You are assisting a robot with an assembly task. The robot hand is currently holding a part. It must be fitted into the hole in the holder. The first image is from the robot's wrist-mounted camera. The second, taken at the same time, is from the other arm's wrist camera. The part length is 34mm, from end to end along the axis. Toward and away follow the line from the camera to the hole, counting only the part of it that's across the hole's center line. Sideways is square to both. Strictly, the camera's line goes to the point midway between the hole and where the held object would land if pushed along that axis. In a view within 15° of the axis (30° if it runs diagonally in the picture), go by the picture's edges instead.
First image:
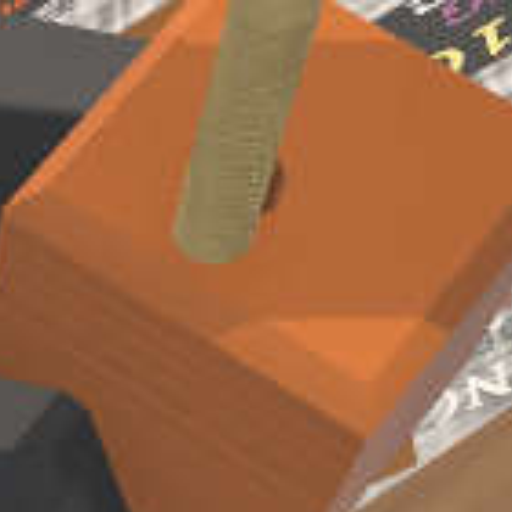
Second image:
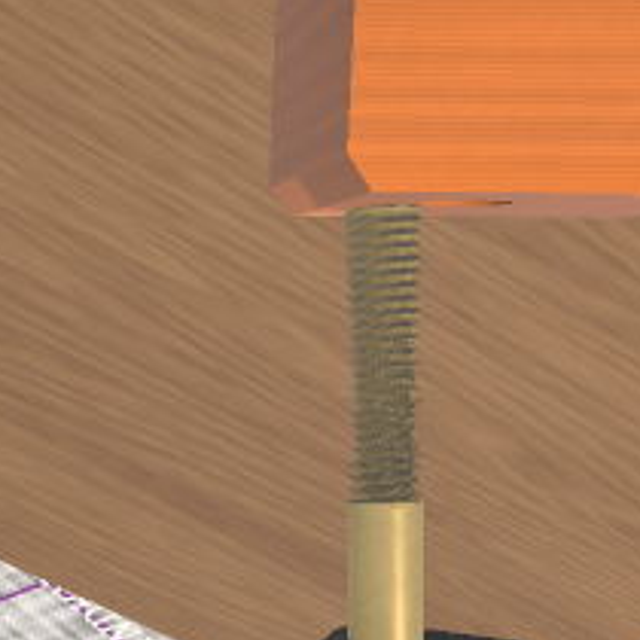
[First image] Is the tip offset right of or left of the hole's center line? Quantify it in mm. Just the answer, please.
Left, 1 mm
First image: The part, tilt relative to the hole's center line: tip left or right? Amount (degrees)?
Right, 3°
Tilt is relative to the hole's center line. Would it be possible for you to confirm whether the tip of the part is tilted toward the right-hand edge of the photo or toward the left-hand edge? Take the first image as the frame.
It is tilted toward the right-hand edge.
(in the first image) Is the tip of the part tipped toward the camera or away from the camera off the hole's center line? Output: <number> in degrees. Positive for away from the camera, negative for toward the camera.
-4
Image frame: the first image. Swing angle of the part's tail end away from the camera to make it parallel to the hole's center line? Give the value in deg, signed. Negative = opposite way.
-4
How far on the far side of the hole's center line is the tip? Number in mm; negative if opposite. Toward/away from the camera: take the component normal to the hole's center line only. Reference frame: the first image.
-5
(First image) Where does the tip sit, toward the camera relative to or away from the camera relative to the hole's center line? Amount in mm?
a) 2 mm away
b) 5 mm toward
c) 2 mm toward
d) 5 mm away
b
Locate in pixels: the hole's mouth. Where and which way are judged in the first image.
x=240, y=180
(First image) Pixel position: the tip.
x=211, y=235
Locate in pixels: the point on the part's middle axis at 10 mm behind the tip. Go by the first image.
x=245, y=113
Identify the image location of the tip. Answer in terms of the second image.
x=383, y=209
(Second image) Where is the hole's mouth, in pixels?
x=465, y=203
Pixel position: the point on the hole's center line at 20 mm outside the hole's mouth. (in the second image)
x=444, y=524
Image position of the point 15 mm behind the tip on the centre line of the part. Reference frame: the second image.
x=384, y=451
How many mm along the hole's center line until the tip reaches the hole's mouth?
0 mm
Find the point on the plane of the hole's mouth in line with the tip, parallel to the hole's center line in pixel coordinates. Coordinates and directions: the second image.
x=383, y=203
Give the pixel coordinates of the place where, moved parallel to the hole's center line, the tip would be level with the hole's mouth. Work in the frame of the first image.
x=210, y=239
